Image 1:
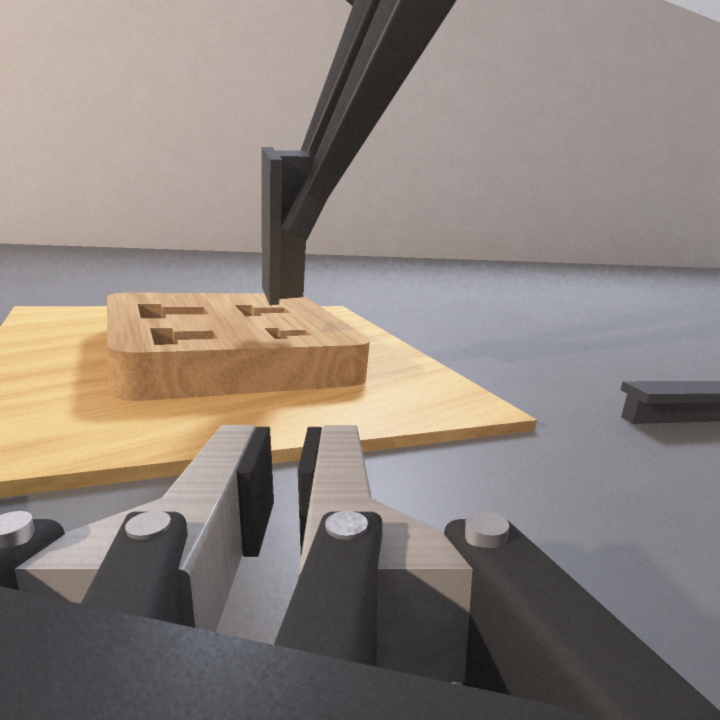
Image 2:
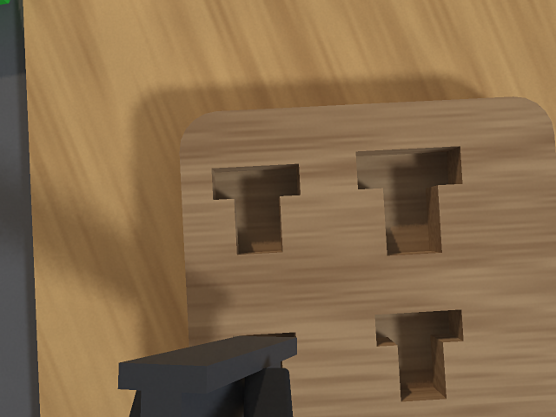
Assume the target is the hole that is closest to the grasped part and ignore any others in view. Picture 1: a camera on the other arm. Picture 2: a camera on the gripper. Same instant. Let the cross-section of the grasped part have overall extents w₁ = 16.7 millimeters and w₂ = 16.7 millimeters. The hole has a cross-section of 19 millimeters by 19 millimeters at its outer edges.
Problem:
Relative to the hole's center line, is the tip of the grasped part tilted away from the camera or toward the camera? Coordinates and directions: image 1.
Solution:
away
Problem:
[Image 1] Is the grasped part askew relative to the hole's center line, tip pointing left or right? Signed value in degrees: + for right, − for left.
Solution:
1
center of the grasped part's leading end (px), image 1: x=283, y=294
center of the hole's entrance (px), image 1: x=289, y=333
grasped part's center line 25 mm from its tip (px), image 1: x=284, y=243
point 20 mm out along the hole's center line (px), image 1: x=291, y=291
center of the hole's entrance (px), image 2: x=266, y=365
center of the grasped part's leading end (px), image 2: x=267, y=368
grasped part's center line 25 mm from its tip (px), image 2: x=235, y=381
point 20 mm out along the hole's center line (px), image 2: x=266, y=382
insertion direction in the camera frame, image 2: [-0.03, 0.03, 1.00]
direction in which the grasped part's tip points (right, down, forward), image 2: [0.27, 0.13, 0.95]
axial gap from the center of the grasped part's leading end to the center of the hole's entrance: 18.1 mm
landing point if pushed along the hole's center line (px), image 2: x=266, y=354
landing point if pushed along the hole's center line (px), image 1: x=281, y=333
